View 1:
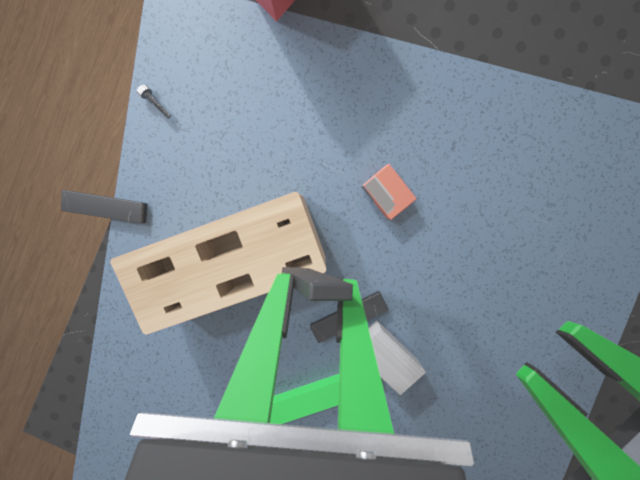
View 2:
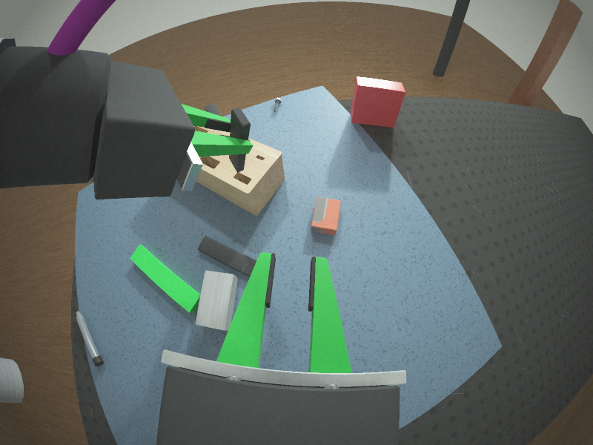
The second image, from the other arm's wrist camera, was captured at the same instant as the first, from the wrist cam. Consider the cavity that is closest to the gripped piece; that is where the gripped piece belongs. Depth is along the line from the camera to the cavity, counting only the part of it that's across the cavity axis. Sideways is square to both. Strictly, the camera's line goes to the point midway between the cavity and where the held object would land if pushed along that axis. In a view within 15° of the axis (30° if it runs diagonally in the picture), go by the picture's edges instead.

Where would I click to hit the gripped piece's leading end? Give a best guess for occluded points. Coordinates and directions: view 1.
(295, 272)
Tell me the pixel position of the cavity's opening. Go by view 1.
(298, 263)
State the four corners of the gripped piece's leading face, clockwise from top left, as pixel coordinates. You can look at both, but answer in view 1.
(282, 268), (308, 269), (307, 277), (282, 276)
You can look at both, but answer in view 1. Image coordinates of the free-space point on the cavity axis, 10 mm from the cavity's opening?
(297, 267)
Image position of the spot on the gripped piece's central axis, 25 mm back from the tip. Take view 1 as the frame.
(305, 278)
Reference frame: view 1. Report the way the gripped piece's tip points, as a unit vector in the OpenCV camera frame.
[-0.29, 0.01, 0.96]
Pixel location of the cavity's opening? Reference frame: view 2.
(242, 178)
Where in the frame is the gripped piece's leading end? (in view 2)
(236, 164)
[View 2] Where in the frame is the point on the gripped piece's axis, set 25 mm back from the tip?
(237, 148)
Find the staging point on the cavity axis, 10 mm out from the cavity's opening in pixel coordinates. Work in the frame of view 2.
(240, 171)
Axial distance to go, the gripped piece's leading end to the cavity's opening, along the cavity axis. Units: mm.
21.5 mm
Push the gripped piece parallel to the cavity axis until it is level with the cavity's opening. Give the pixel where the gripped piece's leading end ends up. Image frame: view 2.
(241, 178)
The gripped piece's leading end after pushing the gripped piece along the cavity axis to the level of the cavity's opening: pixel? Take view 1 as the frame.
(298, 264)
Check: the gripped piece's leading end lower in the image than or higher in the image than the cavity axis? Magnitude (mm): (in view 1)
0.8 mm lower
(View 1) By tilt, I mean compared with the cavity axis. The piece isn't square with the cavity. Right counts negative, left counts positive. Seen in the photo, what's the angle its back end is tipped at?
-17.4°
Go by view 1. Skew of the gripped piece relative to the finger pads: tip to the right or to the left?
left
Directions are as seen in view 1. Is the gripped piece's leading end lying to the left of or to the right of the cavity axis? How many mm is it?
0.1 mm left
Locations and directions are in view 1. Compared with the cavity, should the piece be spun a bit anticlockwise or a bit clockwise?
anticlockwise
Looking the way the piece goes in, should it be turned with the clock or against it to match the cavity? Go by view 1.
Against it
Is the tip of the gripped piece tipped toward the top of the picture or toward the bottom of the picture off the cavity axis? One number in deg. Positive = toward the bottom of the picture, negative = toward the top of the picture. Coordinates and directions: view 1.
+7.3
